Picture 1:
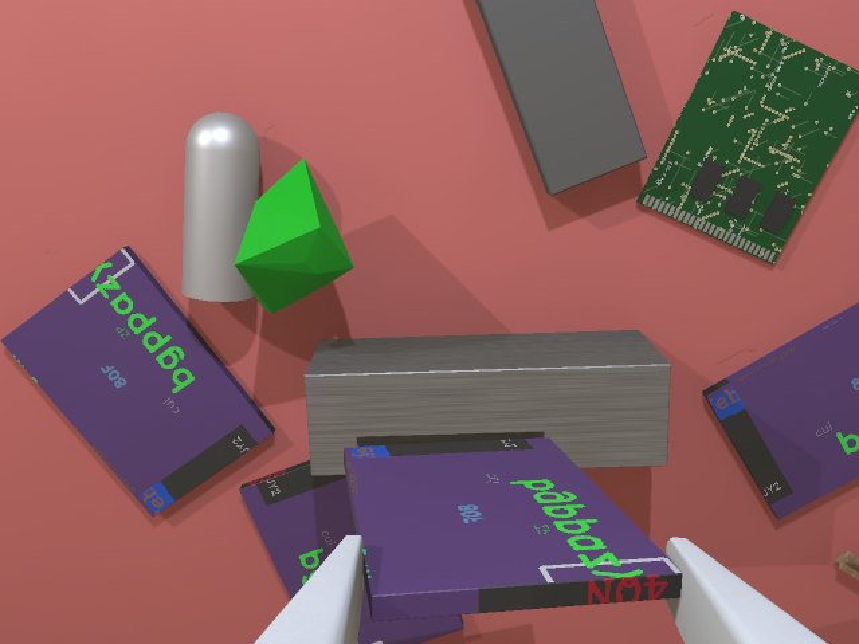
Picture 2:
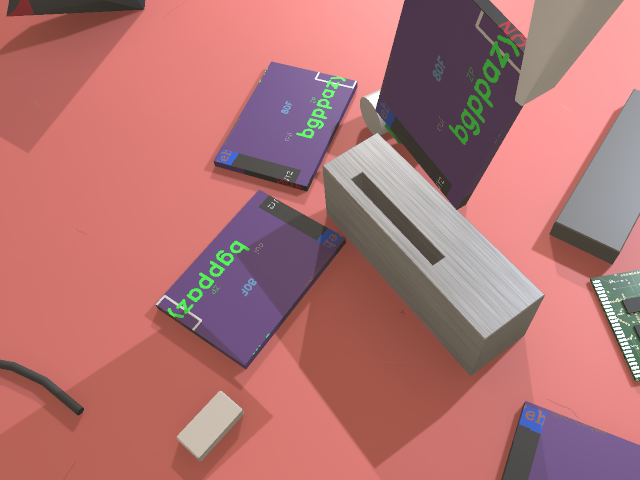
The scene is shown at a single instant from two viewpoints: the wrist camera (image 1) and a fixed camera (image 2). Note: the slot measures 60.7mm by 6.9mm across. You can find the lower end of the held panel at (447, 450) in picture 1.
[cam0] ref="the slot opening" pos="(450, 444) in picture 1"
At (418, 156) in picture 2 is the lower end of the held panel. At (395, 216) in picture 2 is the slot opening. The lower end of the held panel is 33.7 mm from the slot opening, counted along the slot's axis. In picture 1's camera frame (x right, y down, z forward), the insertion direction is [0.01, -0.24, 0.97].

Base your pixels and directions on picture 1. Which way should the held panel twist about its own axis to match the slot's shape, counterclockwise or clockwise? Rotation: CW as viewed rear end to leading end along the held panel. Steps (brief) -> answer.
Across its leading end, its midline runs from (343, 455) to (548, 445)
Matched to the slot, that would run from (343, 459) to (548, 442)
So it's rolled about 2° clockwise
Answer: Counterclockwise
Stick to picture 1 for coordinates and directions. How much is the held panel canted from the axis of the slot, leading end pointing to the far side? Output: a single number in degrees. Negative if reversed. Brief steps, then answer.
Leading end at (447, 450)
50 mm back along its center line: (487, 519)
If it were straight, that would be at (452, 537)
The difference has a component of 13.7 px to the near side
At about 4.04 px/mm, that's 13.7 / 4.04 = 3.4 mm
Its rear end leans asin(3.4 / 50) = 4° that way, so its leading end points to the far side
Answer: 4
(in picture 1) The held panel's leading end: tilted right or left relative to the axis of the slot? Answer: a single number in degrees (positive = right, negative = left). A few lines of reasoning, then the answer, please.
Leading end at (447, 450)
50 mm back along its center line: (487, 519)
If it were straight, that would be at (452, 537)
The difference has a component of 35.5 px right
At about 4.44 px/mm, that's 35.5 / 4.44 = 8.0 mm
Its rear end leans asin(8.0 / 50) = 9° that way, so its leading end points left
Answer: -9
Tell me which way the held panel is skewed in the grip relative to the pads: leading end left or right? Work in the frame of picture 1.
Left
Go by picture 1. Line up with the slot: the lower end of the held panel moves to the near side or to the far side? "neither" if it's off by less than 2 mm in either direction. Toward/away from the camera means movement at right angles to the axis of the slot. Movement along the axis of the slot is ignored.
Far side
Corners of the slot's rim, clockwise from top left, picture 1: (356, 437), (544, 432), (544, 452), (357, 457)
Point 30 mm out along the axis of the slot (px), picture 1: (453, 484)
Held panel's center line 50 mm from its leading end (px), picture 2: (450, 78)
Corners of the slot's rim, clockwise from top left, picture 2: (351, 179), (362, 172), (444, 256), (432, 265)
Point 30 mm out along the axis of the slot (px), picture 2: (398, 177)
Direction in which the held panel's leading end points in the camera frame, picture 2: [-0.09, 0.45, 0.89]
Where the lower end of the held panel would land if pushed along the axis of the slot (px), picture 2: (414, 201)
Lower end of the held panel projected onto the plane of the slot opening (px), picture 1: (445, 409)
